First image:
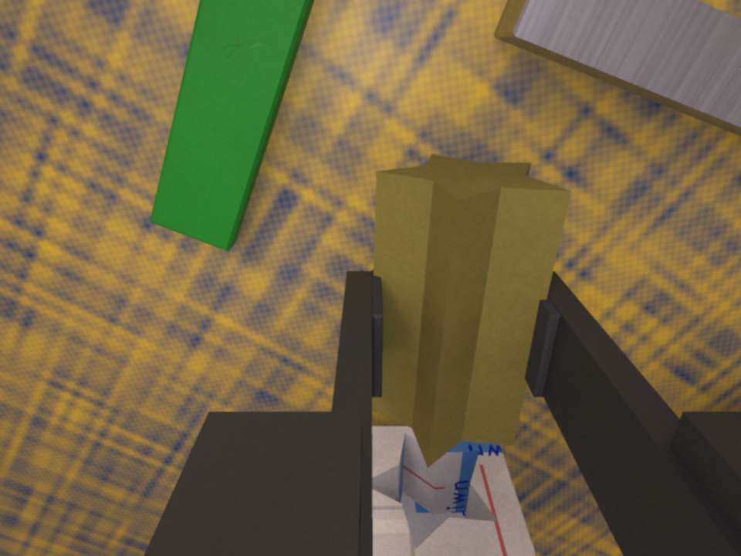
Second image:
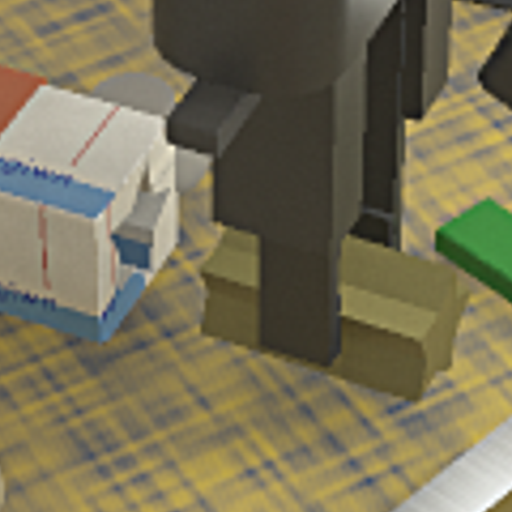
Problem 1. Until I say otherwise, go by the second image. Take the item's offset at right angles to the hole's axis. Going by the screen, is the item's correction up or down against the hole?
The correction is up on the screen.

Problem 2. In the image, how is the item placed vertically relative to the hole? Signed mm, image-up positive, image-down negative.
-1.5 mm
